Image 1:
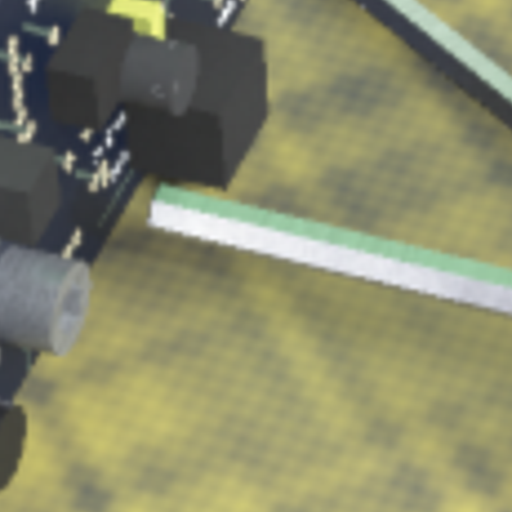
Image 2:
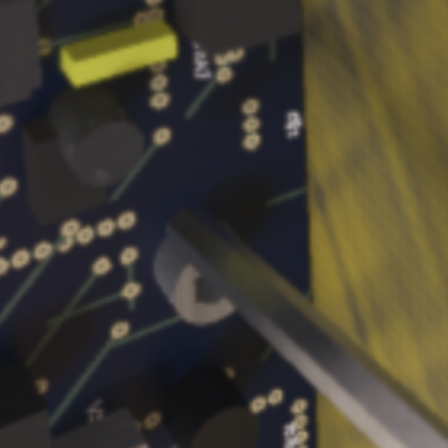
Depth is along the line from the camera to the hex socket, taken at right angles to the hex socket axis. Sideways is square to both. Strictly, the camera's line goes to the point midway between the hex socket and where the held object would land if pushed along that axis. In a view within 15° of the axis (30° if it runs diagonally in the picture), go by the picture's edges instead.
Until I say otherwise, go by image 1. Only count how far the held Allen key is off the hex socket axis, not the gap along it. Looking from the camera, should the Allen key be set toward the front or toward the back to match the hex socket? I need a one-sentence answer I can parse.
It should be set toward the front.

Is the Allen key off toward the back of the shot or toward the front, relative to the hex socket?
Toward the back

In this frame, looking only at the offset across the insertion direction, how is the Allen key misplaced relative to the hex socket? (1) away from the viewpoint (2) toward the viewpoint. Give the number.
1

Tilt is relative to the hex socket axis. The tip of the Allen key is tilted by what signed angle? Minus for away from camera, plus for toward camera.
+6°

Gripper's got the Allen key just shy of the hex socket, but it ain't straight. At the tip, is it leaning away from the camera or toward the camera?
Toward

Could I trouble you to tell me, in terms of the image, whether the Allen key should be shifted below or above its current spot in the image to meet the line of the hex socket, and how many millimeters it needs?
Below, 9.4 mm
